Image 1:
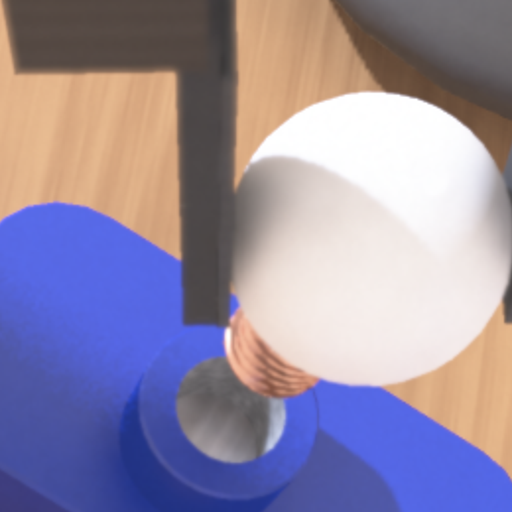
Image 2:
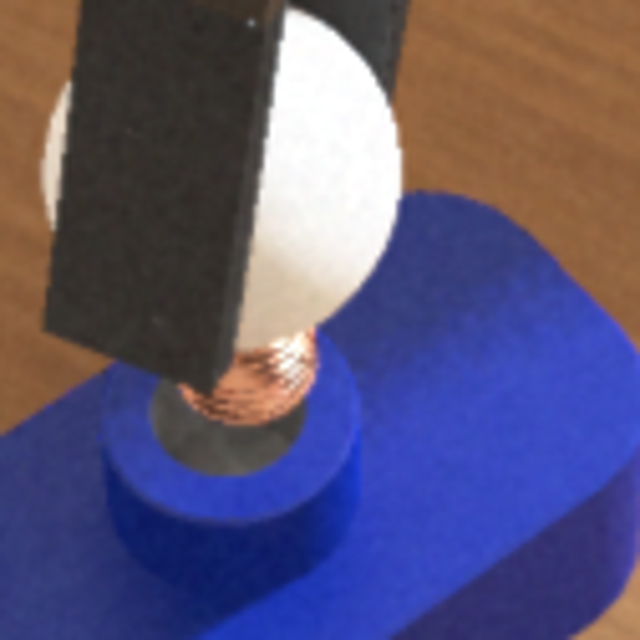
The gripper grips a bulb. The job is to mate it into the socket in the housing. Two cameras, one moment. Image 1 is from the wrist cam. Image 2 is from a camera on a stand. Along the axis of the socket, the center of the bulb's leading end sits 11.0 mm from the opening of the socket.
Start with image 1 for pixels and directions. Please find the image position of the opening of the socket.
[231, 408]
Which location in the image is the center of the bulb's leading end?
[274, 350]
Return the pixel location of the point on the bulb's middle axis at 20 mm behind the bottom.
[340, 275]
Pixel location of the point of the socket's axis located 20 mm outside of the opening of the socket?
[281, 340]
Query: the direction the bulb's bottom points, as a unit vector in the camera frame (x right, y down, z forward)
[-0.28, 0.24, 0.93]
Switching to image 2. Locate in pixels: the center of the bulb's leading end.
[246, 365]
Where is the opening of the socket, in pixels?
[228, 409]
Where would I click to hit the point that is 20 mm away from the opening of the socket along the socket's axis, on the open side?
[219, 271]
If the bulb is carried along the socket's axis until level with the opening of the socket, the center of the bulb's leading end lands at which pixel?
[250, 439]
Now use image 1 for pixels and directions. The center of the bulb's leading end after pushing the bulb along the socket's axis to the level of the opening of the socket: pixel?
[247, 386]
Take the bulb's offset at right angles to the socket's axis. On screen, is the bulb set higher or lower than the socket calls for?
higher
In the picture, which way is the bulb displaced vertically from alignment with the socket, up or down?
Up
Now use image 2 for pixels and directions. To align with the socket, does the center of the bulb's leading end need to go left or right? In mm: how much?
1.7 mm left
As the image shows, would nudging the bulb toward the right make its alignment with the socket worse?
Yes
